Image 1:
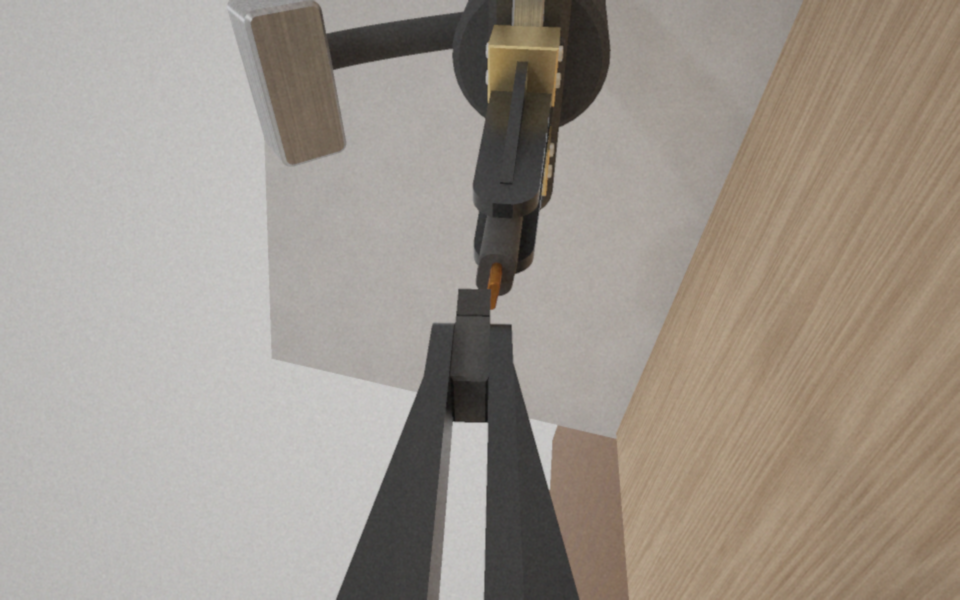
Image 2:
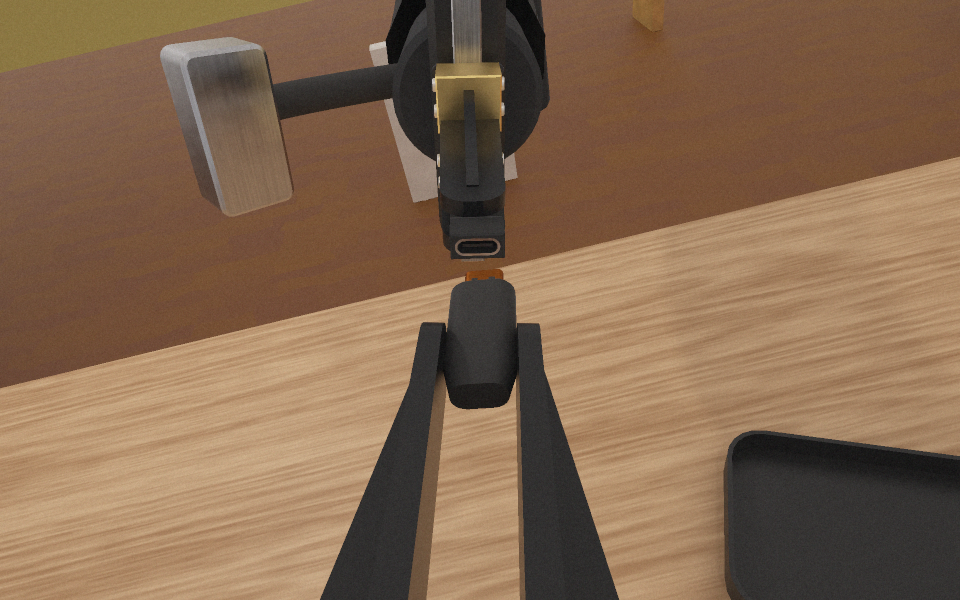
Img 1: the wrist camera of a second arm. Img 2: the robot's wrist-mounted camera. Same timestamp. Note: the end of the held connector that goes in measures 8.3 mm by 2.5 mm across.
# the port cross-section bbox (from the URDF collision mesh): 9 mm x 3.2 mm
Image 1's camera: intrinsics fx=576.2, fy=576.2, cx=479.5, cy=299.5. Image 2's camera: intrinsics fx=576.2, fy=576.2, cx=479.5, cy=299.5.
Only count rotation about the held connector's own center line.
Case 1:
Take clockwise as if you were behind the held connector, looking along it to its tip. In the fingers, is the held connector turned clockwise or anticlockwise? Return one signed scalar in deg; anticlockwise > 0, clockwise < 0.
7
